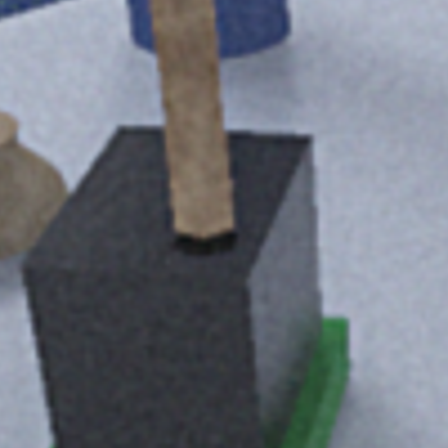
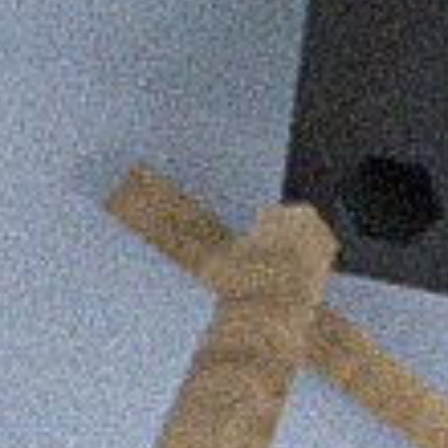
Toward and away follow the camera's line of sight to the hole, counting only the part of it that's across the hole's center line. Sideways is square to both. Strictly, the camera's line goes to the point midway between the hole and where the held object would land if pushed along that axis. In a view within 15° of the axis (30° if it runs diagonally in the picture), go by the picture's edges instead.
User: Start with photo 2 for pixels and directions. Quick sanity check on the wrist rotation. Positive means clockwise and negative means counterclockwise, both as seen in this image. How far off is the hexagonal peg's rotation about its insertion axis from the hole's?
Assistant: -13.8°

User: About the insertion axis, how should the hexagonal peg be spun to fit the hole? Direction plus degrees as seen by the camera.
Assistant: CW 13.8°

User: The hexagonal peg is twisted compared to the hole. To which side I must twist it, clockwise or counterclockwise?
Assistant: Clockwise

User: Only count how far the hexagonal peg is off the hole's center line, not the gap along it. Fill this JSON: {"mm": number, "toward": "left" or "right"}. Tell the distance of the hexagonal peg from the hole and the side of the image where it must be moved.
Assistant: {"mm": 10, "toward": "right"}

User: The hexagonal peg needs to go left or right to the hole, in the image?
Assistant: Right

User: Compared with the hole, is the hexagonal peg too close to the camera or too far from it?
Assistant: Too far

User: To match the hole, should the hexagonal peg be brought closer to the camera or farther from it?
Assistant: Closer

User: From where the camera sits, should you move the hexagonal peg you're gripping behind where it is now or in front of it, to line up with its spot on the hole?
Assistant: In front
